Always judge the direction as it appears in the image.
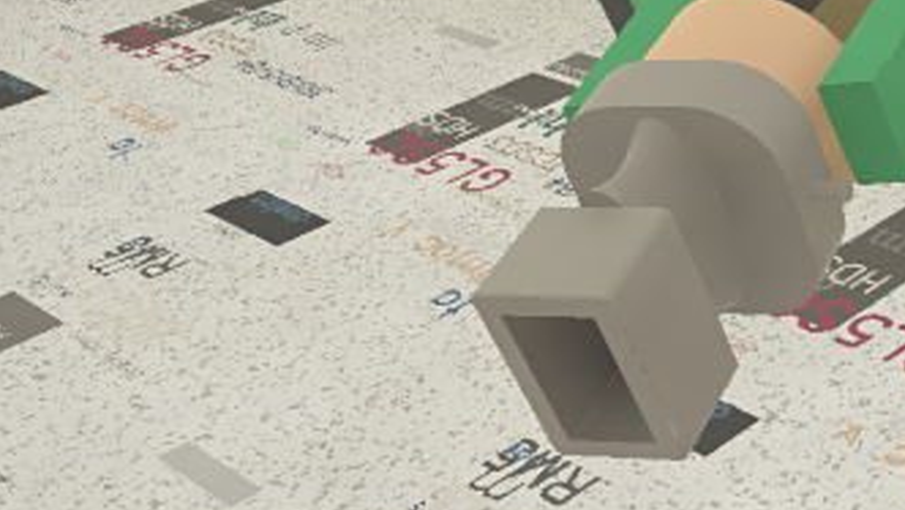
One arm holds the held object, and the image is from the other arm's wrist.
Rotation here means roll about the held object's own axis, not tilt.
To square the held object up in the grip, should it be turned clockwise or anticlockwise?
anticlockwise

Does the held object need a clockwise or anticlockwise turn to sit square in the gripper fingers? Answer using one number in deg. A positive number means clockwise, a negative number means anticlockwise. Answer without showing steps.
-4.5
